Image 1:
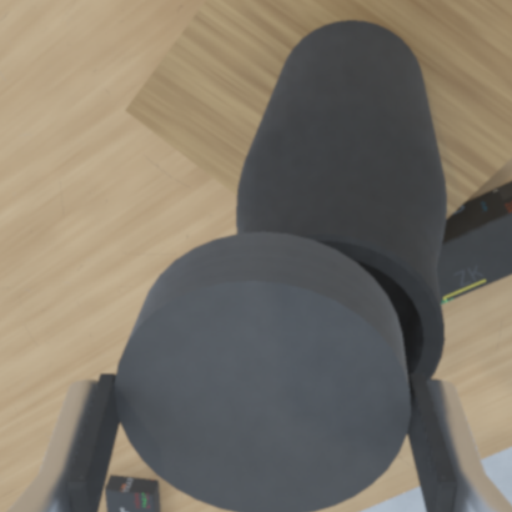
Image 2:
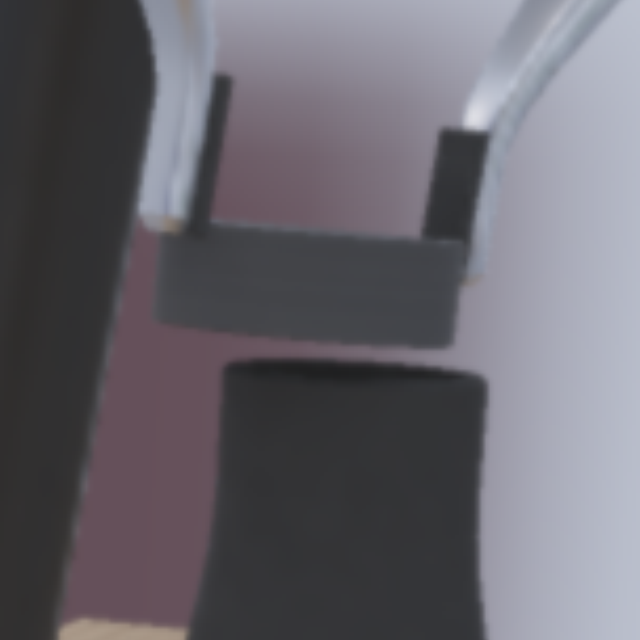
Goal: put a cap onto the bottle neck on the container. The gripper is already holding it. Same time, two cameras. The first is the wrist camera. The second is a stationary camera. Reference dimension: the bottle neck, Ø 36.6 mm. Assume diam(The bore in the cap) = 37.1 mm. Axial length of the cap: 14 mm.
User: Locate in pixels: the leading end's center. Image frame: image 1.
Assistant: (268, 348)
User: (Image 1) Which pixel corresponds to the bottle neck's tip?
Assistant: (328, 337)
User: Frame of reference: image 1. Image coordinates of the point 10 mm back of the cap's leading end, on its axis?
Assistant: (262, 391)
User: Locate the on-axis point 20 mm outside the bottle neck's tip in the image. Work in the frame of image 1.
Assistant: (320, 424)
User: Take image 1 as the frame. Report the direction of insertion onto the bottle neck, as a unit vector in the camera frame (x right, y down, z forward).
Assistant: [0.13, -0.41, 0.90]
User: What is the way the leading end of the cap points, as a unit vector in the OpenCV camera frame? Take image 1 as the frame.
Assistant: [0.09, -0.41, 0.91]
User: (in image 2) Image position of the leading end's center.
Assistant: (302, 333)
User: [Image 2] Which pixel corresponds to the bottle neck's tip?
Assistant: (355, 370)
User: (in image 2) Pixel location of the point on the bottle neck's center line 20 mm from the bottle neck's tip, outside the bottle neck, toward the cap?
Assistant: (365, 220)
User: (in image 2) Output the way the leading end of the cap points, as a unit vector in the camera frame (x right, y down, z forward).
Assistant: [-0.08, 0.96, 0.26]
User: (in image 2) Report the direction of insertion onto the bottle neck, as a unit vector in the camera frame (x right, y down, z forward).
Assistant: [-0.05, 0.96, 0.29]
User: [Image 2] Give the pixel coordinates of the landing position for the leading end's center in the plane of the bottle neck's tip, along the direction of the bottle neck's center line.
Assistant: (299, 370)
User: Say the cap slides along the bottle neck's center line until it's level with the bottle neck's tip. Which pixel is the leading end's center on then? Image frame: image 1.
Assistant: (272, 329)
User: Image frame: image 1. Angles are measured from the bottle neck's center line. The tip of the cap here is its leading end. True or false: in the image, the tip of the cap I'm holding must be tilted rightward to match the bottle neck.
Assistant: True
